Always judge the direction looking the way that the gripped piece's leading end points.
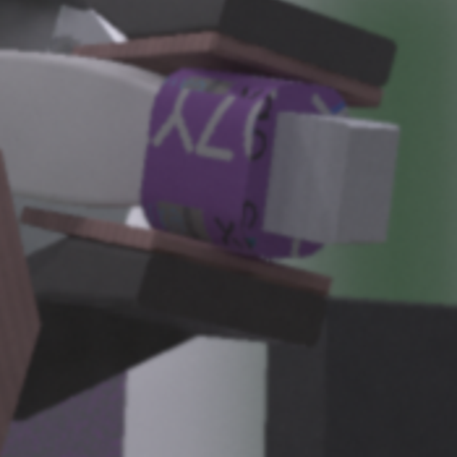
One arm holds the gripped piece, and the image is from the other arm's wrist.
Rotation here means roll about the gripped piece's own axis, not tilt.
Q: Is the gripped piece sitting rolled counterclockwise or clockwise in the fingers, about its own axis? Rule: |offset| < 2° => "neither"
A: clockwise

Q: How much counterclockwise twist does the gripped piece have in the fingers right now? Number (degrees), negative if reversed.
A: -12
